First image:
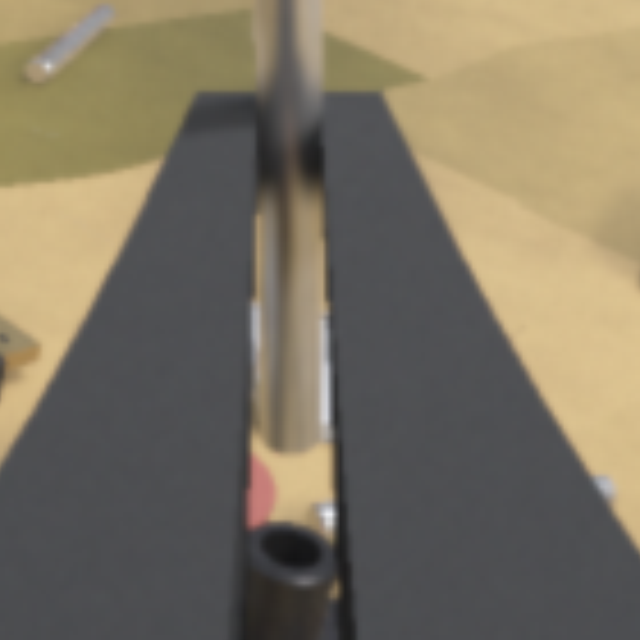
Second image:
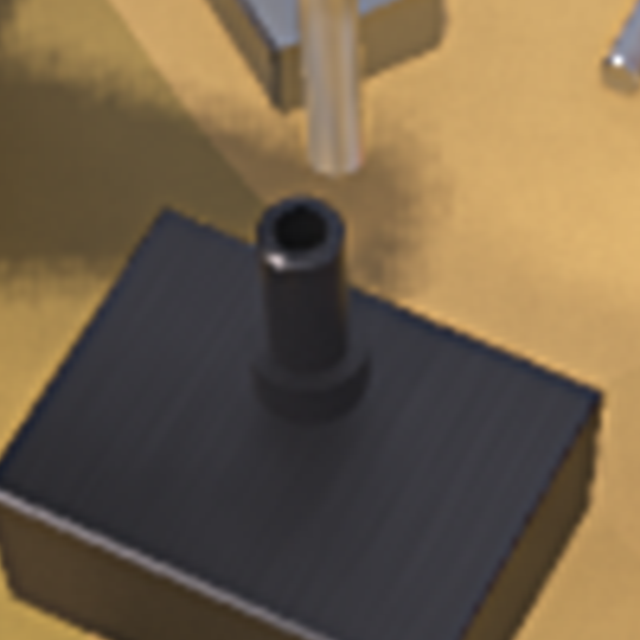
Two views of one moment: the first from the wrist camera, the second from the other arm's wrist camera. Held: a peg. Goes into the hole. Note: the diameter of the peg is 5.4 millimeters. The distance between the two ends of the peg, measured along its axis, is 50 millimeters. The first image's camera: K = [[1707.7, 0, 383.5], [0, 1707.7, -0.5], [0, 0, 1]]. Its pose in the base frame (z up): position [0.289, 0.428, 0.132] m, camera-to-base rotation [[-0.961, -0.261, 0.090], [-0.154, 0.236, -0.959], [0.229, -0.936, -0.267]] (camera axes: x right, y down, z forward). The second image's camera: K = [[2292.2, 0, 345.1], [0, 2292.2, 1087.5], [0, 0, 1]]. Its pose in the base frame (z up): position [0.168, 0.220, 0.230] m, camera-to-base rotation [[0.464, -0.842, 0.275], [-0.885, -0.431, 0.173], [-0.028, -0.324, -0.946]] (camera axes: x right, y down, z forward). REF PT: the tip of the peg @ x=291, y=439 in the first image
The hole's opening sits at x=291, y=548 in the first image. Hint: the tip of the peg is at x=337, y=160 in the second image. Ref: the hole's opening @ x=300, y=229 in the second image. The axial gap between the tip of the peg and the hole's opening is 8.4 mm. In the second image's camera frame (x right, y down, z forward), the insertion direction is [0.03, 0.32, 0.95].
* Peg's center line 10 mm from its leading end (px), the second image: x=331, y=63
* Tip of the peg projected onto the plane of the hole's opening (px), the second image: x=340, y=221
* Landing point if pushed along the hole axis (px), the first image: x=270, y=521
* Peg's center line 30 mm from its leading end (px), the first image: x=289, y=129
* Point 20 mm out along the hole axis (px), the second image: x=290, y=77

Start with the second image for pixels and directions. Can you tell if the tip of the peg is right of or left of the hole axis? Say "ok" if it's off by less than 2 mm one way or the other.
Right

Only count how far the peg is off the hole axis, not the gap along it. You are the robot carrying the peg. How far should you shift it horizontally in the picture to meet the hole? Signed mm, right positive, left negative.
-4 mm
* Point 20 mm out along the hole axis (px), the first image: x=342, y=345
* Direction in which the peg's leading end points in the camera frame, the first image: [-0.02, 0.93, 0.37]

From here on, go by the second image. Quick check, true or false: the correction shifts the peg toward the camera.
True

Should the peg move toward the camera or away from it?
toward

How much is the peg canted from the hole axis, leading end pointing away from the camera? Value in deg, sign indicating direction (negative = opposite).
-14

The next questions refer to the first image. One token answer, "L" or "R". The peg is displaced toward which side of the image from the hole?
L

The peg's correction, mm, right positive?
2 mm

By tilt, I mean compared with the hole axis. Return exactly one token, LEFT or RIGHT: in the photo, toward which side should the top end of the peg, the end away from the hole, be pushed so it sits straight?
RIGHT

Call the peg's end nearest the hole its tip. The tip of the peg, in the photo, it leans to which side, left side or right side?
right
